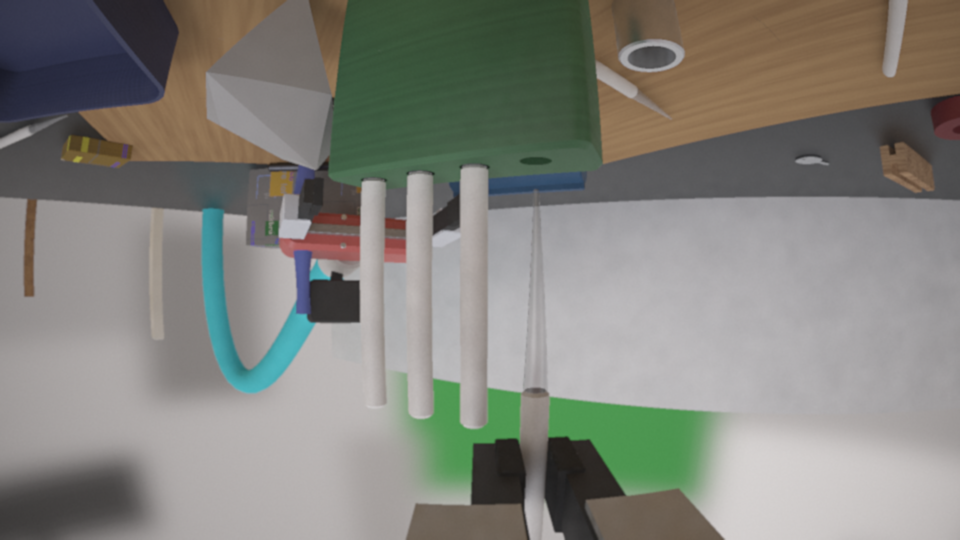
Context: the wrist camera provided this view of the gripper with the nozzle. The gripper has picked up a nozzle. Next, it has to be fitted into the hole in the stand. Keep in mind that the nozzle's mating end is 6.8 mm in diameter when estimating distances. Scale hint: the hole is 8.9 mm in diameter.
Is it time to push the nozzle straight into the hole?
Yes. It's lined up and straight, so slide it straight in.
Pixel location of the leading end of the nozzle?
(536, 190)
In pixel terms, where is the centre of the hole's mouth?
(535, 161)
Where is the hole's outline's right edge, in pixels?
(552, 161)
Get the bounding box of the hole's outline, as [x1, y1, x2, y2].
[519, 156, 552, 165]
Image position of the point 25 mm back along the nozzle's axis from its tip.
(536, 284)
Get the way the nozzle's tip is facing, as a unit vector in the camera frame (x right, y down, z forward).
[0.00, -1.00, 0.00]
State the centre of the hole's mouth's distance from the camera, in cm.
11.4 cm
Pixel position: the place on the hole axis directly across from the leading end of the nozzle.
(536, 190)
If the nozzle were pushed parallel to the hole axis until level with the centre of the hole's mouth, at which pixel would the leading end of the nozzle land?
(535, 161)
